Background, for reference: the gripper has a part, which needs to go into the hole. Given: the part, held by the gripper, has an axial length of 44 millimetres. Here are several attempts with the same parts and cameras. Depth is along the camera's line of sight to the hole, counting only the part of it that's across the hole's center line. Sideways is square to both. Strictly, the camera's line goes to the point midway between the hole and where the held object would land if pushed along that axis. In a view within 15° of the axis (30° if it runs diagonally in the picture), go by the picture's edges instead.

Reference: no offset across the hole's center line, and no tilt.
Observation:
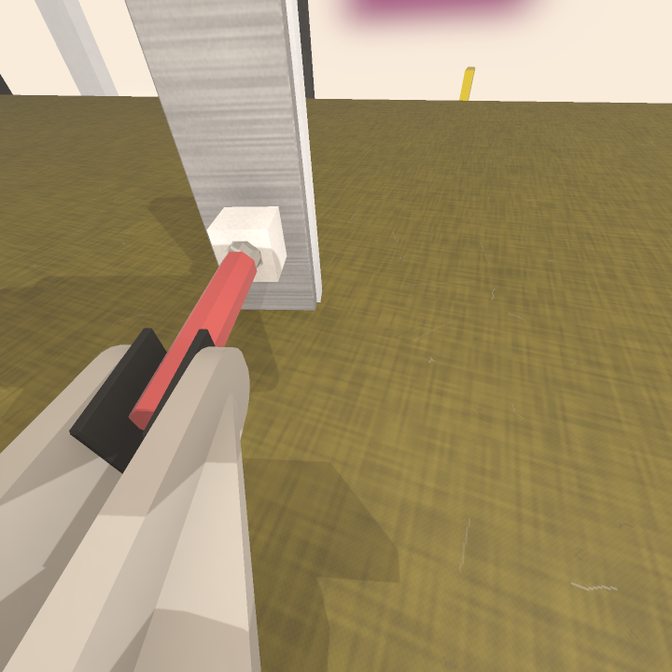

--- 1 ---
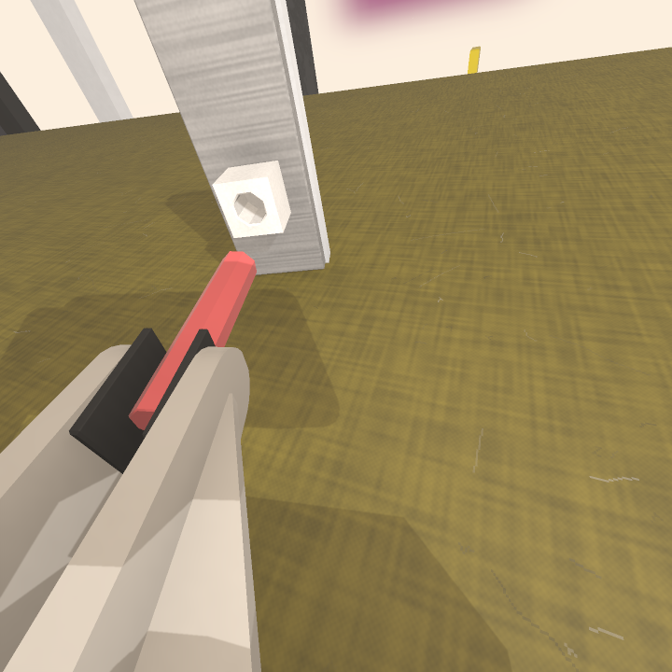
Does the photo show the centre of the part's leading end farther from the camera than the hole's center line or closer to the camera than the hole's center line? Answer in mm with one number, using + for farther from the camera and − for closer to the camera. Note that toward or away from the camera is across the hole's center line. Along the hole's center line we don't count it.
4.9

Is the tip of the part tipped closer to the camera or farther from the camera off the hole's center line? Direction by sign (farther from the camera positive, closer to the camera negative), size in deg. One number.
0

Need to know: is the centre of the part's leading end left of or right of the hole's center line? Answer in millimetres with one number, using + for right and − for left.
4.6
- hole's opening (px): [249, 209]
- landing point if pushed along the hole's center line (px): [256, 232]
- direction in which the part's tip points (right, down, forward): [0.07, -0.71, 0.70]

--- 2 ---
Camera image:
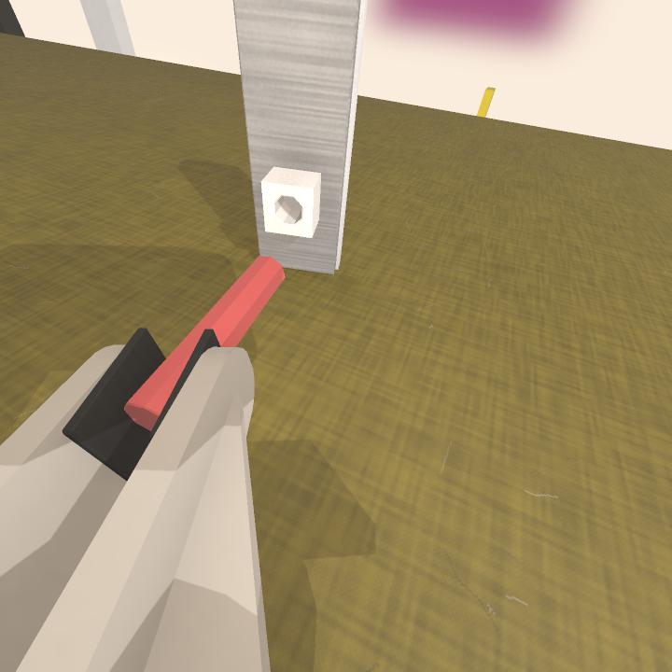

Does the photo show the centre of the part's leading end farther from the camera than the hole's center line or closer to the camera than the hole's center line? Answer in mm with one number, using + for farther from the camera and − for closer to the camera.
2.6

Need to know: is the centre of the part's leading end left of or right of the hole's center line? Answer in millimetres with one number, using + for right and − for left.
3.1
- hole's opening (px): [287, 211]
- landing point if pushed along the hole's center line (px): [293, 223]
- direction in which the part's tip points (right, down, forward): [0.26, -0.67, 0.70]

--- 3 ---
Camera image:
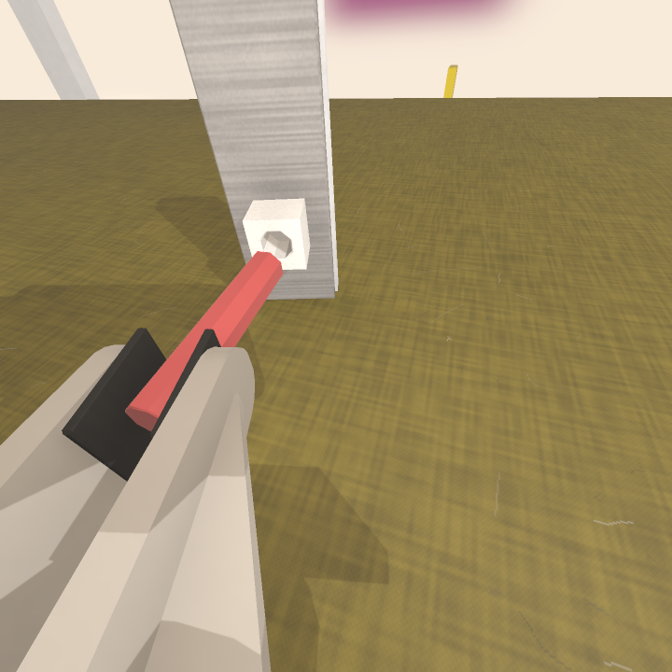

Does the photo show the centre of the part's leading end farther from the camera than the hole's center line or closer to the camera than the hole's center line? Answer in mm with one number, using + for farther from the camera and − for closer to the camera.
-1.3

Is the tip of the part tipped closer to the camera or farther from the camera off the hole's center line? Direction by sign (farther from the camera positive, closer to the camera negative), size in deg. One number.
-6

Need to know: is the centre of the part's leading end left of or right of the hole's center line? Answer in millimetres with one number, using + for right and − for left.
-0.6
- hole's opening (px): [276, 246]
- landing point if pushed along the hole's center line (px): [275, 241]
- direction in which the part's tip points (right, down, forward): [0.26, -0.70, 0.67]

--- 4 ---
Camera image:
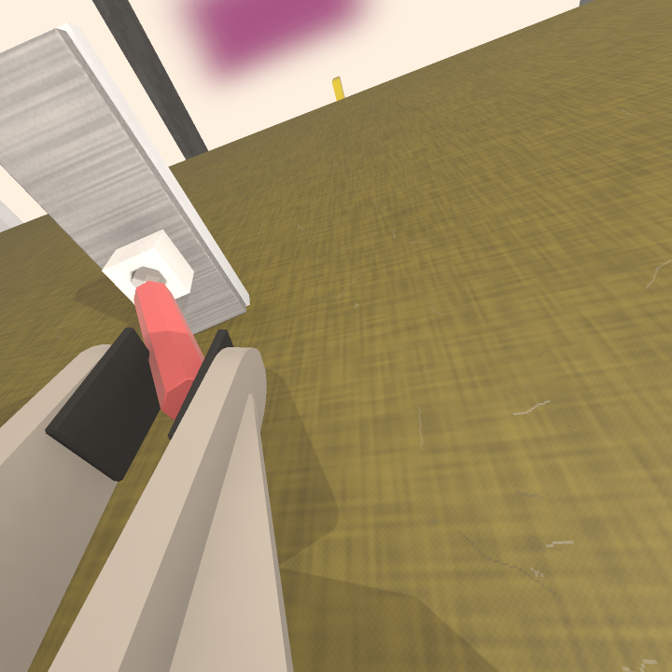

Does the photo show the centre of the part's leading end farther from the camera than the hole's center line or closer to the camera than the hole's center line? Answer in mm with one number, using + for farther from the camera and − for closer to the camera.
-3.1

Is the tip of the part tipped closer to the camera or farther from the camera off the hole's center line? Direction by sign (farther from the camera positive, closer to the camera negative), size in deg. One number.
16

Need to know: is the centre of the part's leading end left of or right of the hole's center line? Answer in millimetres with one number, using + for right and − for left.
2.2
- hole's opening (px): [148, 282]
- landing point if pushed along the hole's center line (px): [160, 276]
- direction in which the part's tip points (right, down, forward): [-0.55, -0.45, 0.70]
